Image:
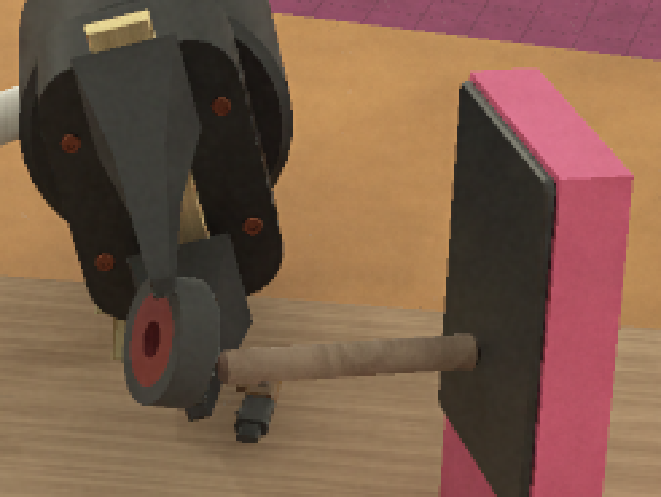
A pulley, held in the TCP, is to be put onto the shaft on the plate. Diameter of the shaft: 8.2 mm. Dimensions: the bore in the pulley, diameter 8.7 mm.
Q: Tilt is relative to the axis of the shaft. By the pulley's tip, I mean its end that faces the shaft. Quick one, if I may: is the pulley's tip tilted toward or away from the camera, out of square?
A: Away
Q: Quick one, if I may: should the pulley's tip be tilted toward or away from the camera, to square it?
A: Toward
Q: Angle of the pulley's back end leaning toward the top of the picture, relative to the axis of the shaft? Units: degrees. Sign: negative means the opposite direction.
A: 10
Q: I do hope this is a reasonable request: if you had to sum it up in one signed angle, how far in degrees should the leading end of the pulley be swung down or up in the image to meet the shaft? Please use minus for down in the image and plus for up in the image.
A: +10°
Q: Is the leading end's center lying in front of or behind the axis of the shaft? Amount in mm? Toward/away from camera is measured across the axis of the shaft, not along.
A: Hard to tell from this view: probably between 12 mm in front and 1 mm behind. I'd look again from closer, or from another side.
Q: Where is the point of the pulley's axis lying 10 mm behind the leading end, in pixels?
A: (152, 339)
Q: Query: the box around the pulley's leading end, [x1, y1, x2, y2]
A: [162, 279, 222, 409]
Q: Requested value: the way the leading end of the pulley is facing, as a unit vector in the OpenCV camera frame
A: [0.89, 0.12, 0.45]
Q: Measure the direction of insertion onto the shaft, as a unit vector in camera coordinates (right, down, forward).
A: [0.98, -0.06, 0.21]
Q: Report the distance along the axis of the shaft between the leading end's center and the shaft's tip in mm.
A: 7 mm
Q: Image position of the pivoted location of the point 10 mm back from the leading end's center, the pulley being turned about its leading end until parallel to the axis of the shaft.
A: (149, 347)
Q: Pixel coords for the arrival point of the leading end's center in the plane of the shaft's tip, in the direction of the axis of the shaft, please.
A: (221, 342)
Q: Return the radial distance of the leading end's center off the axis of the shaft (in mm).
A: 7 mm
